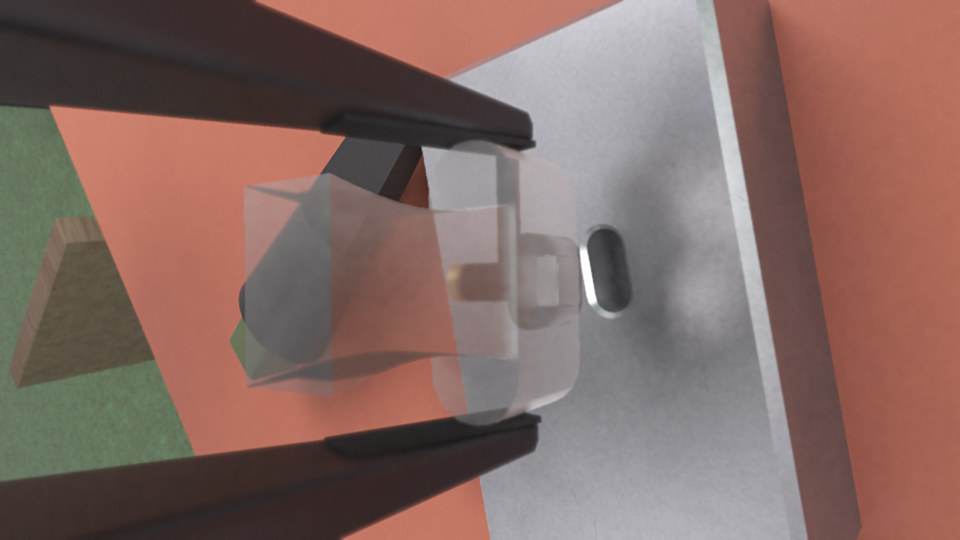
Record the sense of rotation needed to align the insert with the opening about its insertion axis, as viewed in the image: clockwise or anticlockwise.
anticlockwise

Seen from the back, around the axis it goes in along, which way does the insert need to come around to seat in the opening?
Counterclockwise

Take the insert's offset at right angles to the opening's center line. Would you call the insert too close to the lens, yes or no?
No

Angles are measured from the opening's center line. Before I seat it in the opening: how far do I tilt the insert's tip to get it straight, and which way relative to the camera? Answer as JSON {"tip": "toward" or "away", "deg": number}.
{"tip": "toward", "deg": 7}

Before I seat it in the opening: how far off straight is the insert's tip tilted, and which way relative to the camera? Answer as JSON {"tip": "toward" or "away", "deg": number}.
{"tip": "away", "deg": 7}

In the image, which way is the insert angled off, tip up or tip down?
Tip down

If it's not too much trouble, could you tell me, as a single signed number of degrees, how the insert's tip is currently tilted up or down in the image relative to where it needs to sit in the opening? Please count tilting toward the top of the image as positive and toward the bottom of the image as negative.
-5°

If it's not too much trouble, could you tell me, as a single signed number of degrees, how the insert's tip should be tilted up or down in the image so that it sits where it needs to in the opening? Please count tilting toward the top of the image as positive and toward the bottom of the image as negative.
+5°
